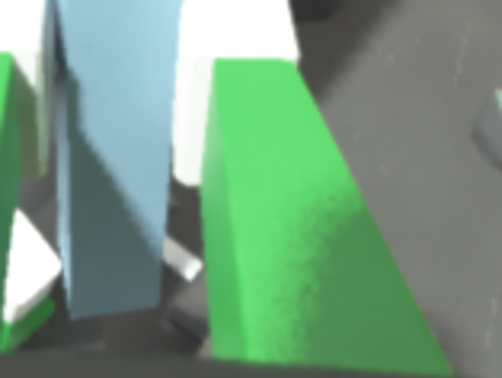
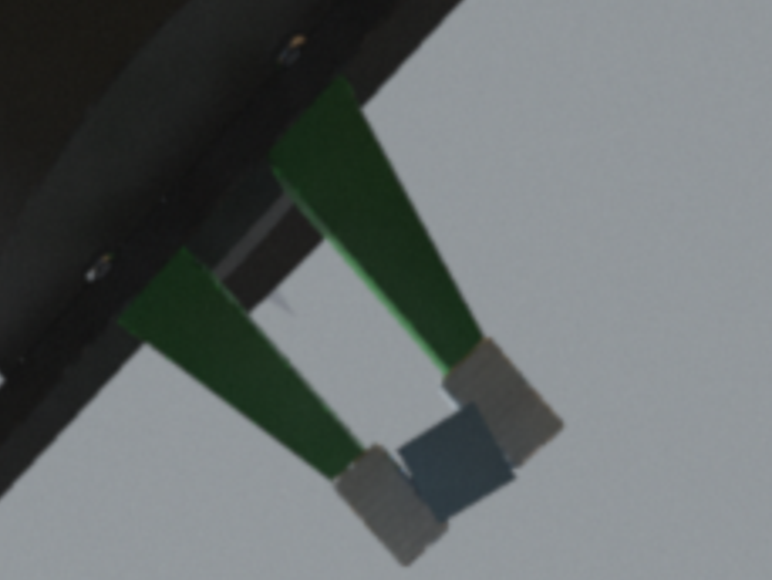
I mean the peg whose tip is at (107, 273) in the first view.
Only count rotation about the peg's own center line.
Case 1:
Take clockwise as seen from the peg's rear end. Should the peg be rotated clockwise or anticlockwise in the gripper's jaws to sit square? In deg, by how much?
Clockwise, 11°
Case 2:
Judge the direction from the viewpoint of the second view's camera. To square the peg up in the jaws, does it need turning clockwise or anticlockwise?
Anticlockwise
